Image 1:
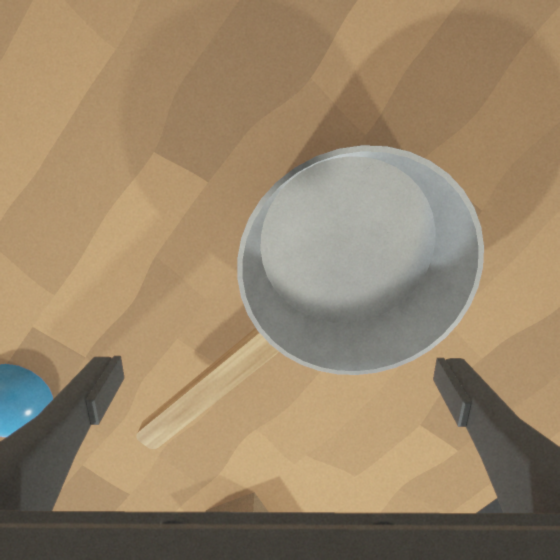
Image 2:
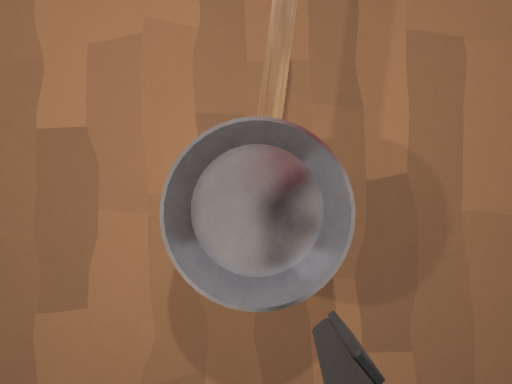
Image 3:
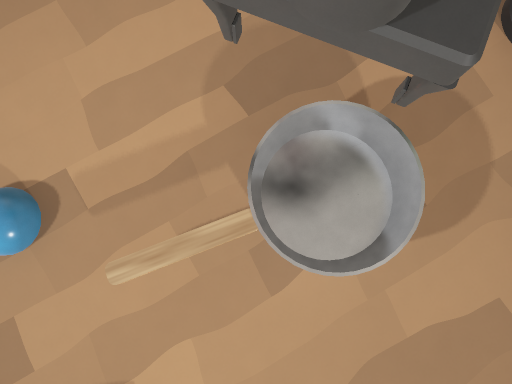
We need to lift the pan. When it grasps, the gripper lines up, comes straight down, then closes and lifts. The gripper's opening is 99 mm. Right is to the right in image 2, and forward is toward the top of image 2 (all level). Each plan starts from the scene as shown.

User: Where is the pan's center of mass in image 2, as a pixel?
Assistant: [258, 202]

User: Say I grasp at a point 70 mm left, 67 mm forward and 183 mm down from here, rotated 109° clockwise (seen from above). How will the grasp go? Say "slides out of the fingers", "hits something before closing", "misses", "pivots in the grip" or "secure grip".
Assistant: pivots in the grip

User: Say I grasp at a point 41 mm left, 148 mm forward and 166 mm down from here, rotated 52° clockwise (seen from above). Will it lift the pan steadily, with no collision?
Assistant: No
